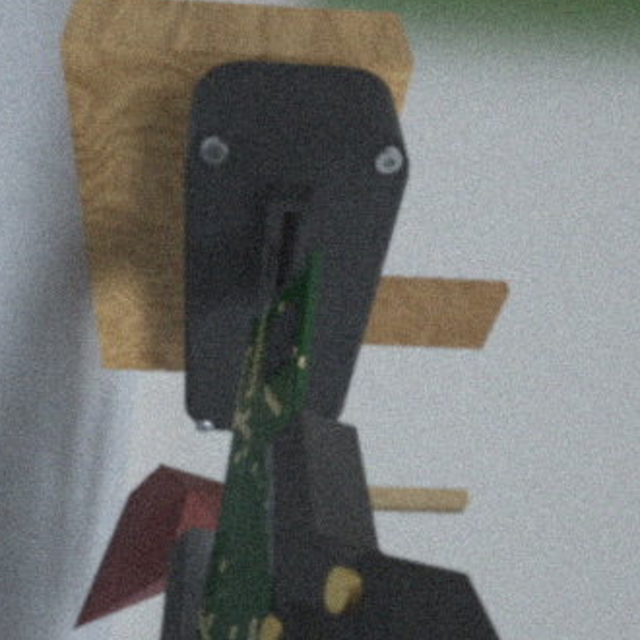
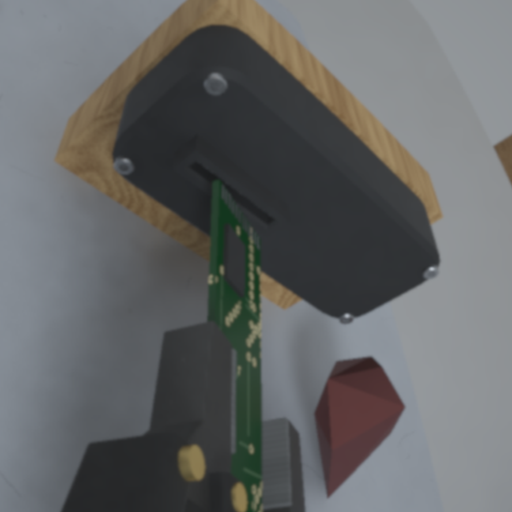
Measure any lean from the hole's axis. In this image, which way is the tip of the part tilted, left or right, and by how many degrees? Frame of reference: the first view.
Right, 9 degrees
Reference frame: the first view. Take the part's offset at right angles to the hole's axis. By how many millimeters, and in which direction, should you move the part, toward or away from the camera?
1 mm toward the camera
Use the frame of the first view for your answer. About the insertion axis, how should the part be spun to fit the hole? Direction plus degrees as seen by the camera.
CCW 23°
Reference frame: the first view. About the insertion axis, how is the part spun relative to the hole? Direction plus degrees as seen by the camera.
CW 23°
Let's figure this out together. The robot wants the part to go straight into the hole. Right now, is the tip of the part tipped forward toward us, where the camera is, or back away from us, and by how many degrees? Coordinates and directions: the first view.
Forward toward us, 6 degrees.
